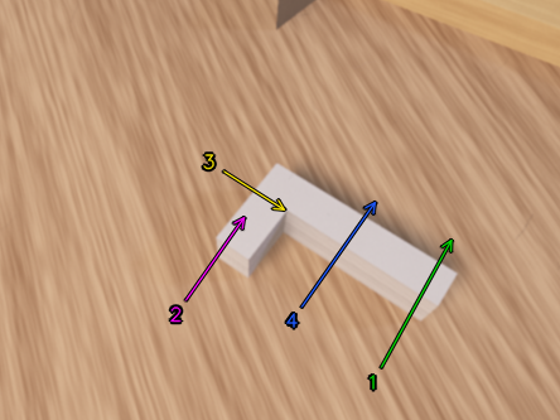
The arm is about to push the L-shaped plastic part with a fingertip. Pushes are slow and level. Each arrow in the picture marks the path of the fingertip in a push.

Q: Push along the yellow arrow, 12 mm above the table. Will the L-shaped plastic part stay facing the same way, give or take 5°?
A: Yes.
